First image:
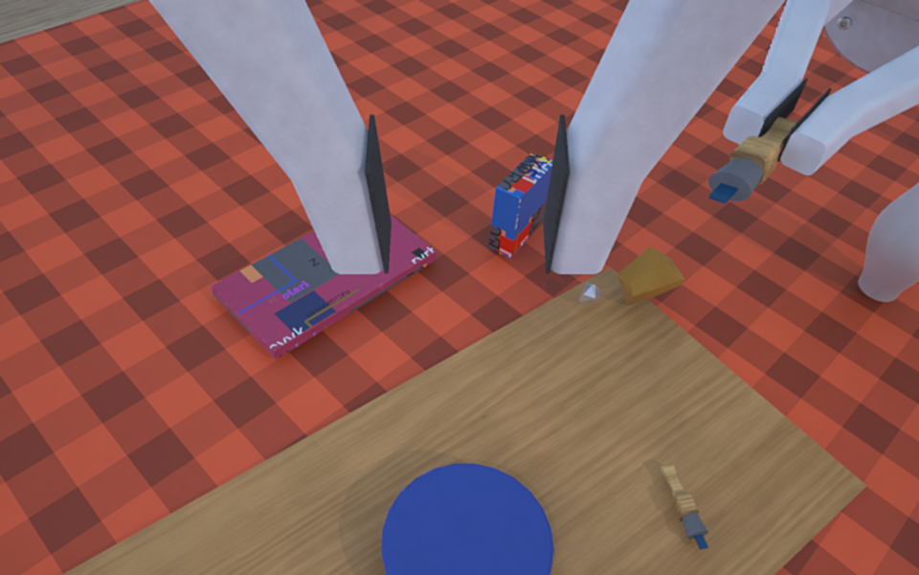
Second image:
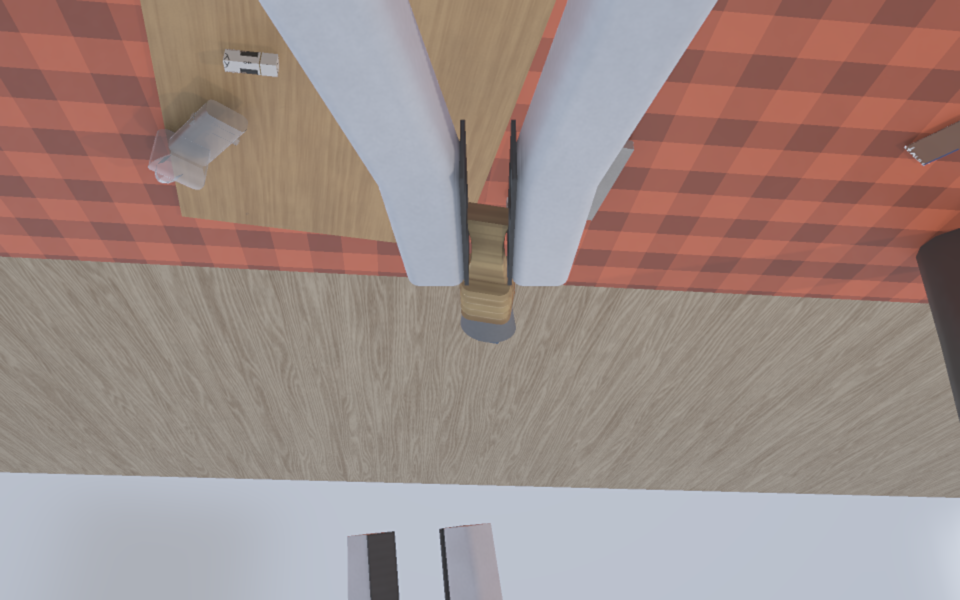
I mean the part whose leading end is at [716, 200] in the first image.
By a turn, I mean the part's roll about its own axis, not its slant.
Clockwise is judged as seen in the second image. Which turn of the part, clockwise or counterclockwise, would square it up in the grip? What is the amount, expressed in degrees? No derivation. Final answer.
Counterclockwise, 10 deg
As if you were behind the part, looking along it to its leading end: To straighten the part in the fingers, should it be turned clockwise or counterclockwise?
Counterclockwise
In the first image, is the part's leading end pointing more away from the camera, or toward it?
Toward
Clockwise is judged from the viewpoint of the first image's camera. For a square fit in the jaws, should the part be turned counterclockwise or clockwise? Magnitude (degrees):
Clockwise, 10 deg
